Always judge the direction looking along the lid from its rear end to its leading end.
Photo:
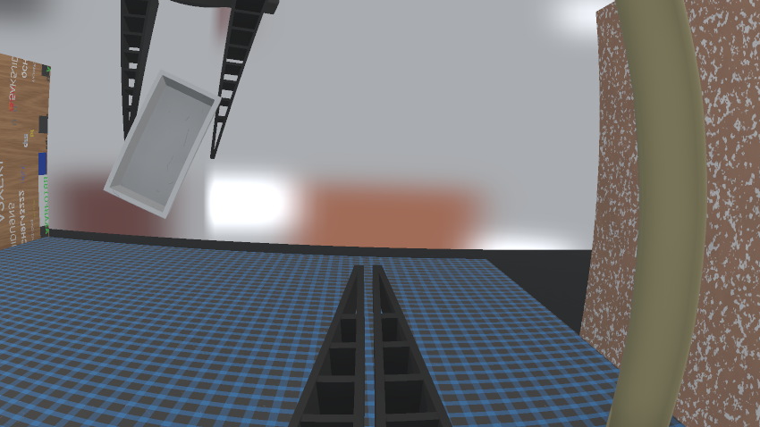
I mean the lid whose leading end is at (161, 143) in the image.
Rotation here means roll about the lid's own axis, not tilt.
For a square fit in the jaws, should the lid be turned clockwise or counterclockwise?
Clockwise
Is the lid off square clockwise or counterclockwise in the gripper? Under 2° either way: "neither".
Counterclockwise
